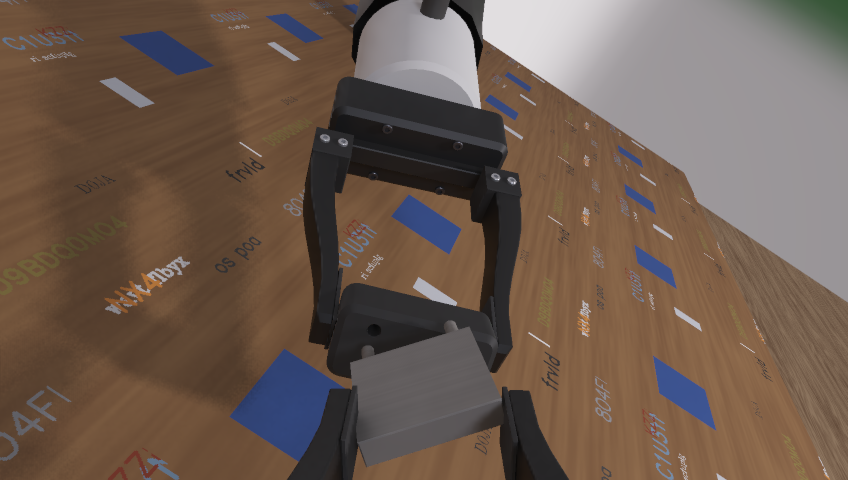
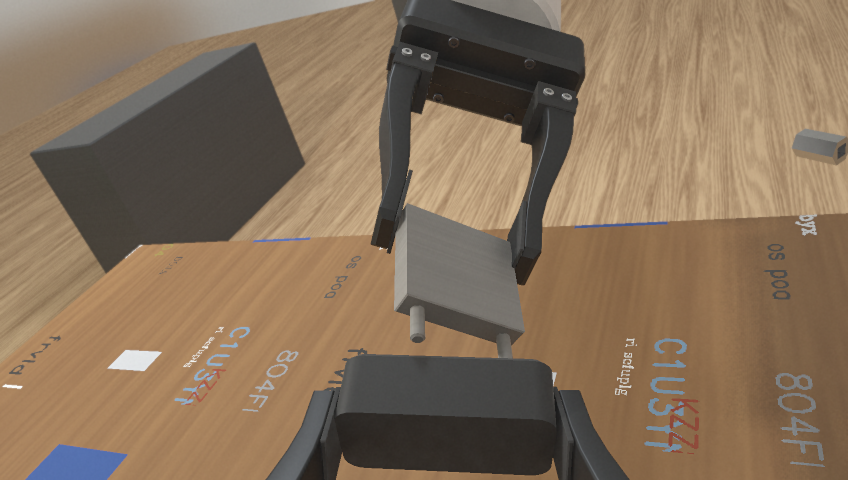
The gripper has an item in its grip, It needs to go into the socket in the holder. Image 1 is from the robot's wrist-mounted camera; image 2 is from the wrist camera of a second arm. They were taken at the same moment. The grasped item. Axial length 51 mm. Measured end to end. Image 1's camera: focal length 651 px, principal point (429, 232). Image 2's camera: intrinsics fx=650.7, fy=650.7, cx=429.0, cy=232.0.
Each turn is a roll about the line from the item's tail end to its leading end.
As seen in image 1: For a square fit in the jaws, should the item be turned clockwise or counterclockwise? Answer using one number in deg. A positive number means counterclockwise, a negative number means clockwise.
-14.4
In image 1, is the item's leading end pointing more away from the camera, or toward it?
Away
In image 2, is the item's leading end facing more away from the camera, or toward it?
Toward
